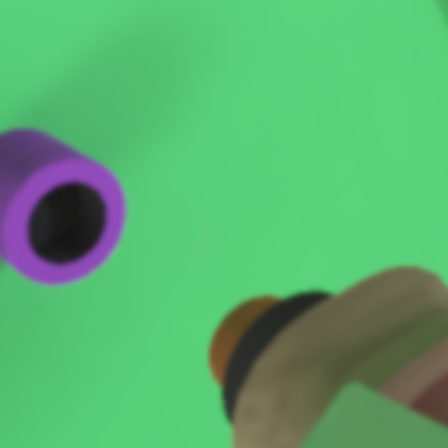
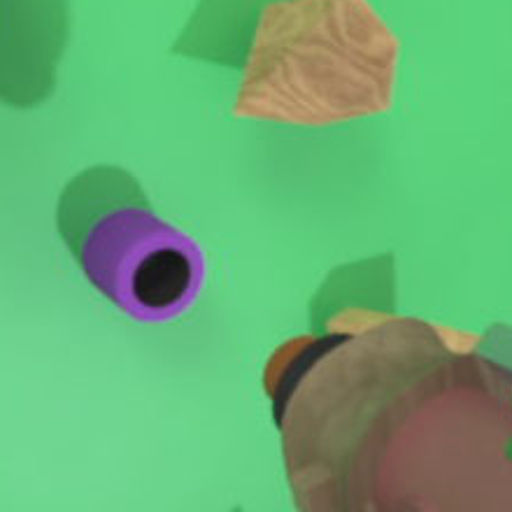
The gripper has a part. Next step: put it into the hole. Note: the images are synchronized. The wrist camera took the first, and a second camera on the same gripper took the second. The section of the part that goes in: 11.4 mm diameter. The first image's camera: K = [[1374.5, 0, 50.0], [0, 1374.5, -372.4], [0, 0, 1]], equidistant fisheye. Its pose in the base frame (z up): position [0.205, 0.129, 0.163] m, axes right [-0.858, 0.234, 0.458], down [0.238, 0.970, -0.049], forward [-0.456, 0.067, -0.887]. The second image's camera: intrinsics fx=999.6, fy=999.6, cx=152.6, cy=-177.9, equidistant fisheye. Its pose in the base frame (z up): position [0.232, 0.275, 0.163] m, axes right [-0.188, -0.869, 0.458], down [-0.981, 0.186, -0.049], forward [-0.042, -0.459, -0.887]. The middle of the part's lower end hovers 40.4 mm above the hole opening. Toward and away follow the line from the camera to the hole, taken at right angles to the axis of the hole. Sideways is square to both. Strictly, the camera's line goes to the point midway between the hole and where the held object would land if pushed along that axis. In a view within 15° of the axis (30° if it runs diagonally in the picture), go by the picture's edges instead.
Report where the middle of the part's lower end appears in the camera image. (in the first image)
(251, 342)

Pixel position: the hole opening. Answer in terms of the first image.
(67, 223)

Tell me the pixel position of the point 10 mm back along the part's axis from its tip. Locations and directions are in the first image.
(309, 378)

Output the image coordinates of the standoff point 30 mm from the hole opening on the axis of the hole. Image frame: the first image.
(196, 308)

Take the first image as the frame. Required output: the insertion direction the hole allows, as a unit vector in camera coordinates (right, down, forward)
[-0.46, 0.05, 0.89]

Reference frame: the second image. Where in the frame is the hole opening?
(161, 278)

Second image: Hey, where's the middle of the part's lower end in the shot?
(293, 369)

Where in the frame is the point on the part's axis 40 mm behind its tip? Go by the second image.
(490, 490)

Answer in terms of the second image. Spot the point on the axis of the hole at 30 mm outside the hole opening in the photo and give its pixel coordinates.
(254, 342)

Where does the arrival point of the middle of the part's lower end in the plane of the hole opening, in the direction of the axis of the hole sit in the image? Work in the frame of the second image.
(161, 278)

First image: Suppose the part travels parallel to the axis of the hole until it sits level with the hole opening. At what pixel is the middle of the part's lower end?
(67, 223)
